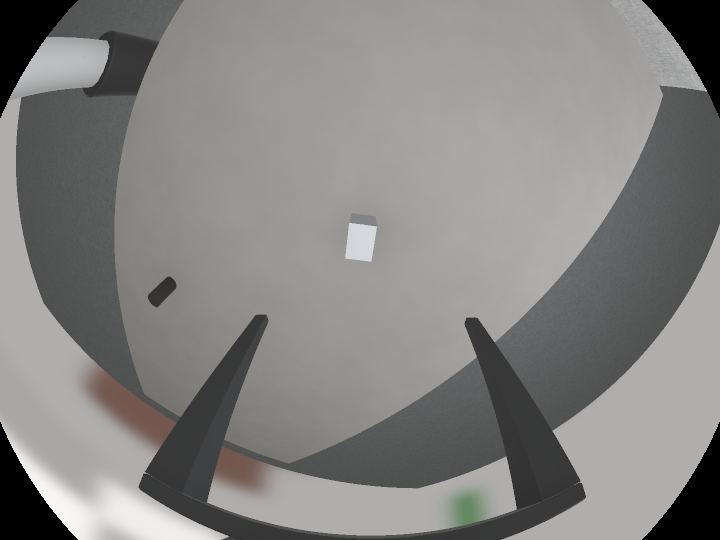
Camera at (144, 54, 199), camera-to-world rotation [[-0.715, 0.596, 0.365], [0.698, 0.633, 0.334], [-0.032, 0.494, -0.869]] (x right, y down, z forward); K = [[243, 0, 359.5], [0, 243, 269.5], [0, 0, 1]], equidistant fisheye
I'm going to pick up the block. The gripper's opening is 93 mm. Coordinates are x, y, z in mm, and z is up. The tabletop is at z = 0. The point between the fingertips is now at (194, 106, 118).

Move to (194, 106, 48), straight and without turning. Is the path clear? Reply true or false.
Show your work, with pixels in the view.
Path of the gripper's tip: (366, 322) to (367, 252)
Height above the table: 118 mm to 48 mm
Nothing is in the way.
Answer: true
